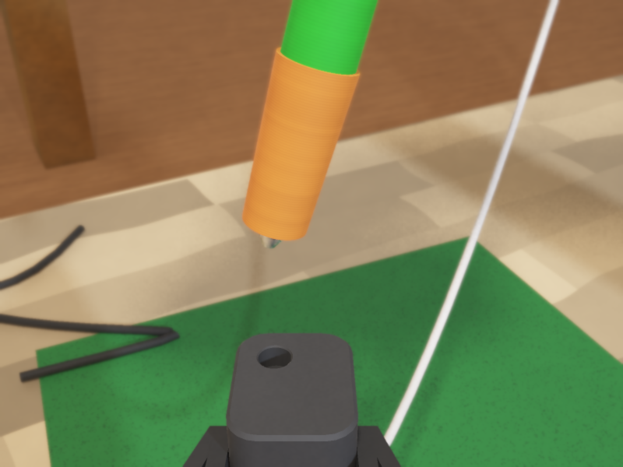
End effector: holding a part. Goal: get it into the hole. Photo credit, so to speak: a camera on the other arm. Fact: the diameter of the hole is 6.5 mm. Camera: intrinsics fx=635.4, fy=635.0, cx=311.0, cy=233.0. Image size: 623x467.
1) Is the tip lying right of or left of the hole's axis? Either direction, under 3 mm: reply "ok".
ok
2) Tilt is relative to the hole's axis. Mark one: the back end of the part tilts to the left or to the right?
right
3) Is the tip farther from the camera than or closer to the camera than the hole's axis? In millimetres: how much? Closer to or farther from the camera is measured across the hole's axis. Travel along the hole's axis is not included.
8.9 mm farther
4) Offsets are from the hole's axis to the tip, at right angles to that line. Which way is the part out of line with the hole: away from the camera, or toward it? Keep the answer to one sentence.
It is out of line away from the camera.
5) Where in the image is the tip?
(268, 245)
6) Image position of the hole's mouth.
(274, 356)
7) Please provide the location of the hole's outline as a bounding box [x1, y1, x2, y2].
[258, 346, 291, 367]
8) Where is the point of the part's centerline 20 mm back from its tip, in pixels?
(294, 149)
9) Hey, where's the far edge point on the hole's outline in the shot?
(274, 346)
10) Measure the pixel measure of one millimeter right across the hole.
5.2
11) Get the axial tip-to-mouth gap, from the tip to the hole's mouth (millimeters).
19.9
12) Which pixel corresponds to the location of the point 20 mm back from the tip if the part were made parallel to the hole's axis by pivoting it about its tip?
(265, 146)
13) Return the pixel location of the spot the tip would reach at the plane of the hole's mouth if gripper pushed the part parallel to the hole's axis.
(271, 329)
